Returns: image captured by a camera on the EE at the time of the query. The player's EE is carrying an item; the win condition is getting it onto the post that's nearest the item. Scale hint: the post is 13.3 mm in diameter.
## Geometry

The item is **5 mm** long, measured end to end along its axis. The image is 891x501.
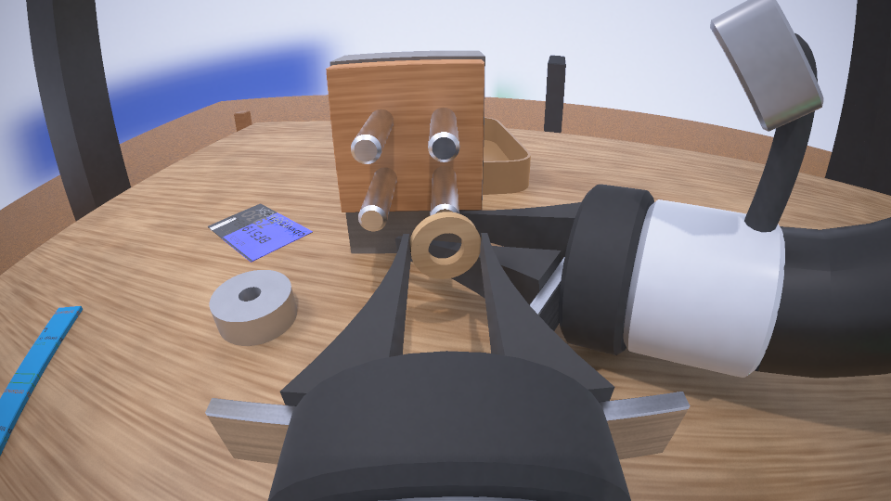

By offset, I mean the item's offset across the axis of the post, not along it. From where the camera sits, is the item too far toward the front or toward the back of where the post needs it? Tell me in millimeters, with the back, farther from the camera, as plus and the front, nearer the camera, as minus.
+4.7 mm
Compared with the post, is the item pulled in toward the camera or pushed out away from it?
Pushed out
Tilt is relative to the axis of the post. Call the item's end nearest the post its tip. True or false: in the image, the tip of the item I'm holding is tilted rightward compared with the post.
False
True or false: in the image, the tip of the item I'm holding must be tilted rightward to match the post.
True
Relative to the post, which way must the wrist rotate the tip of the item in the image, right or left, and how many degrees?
Right, 10 degrees
